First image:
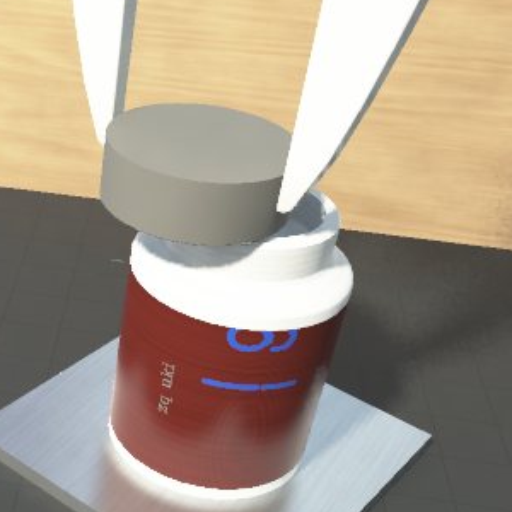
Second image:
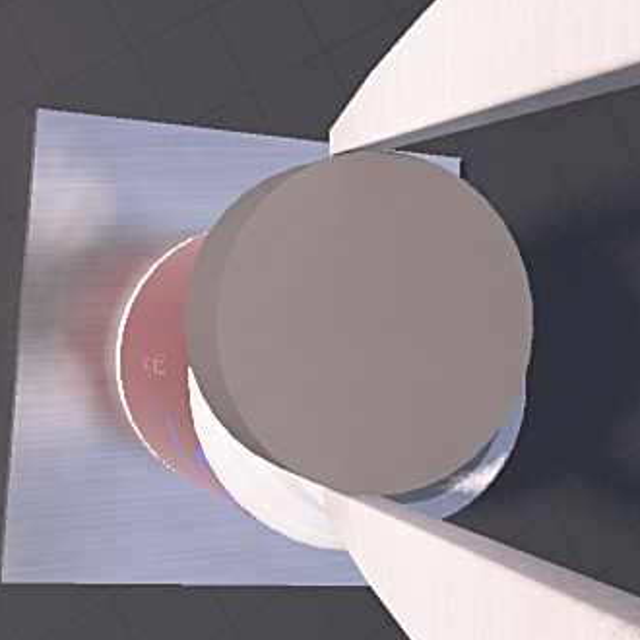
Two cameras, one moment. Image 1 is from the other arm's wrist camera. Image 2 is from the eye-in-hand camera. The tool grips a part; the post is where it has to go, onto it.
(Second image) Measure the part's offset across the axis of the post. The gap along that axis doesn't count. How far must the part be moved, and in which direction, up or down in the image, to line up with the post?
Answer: 10 mm down
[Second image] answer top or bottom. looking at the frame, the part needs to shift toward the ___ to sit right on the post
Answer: bottom
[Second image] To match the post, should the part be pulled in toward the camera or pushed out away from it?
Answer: Pushed out
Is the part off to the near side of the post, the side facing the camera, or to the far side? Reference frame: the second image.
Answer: near
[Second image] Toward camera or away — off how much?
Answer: 15 mm toward the camera.
